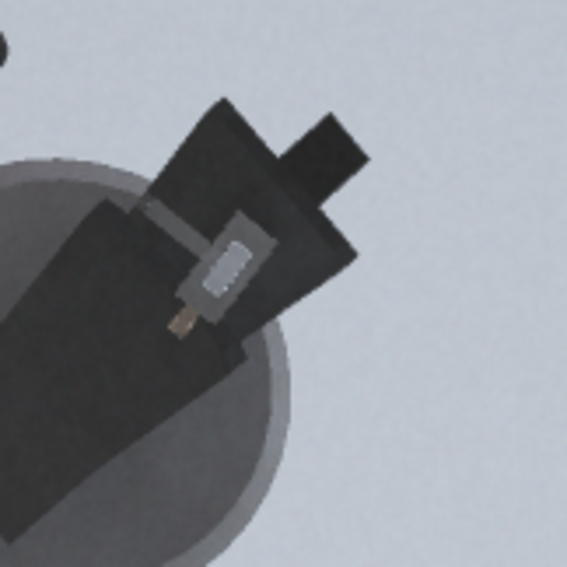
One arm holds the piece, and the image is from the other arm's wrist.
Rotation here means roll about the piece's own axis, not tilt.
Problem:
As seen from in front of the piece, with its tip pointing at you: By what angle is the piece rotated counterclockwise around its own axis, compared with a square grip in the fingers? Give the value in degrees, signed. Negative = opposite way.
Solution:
10
